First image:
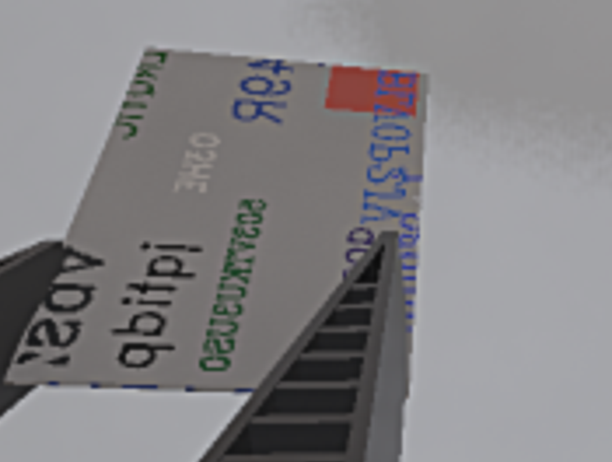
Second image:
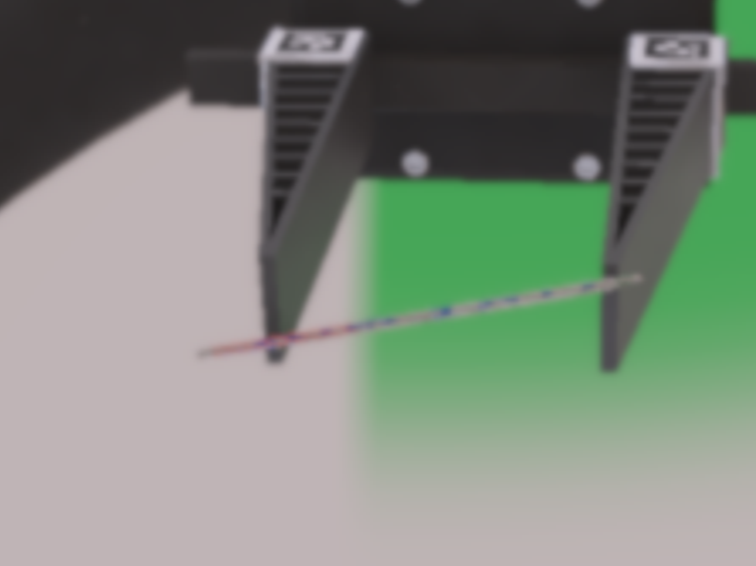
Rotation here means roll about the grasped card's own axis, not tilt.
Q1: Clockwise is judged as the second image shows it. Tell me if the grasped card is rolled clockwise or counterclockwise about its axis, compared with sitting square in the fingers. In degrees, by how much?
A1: counterclockwise, 11°

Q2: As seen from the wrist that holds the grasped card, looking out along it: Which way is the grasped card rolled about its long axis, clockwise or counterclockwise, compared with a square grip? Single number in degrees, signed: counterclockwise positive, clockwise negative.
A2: -11
